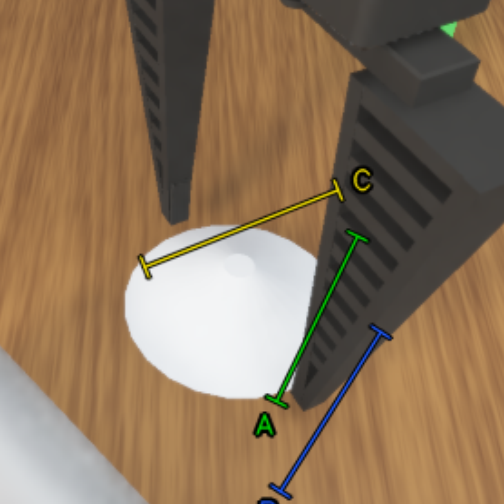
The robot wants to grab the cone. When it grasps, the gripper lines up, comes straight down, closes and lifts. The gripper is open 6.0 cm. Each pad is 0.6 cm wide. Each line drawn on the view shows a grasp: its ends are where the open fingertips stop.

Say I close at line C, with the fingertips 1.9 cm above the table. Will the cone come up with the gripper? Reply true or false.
false
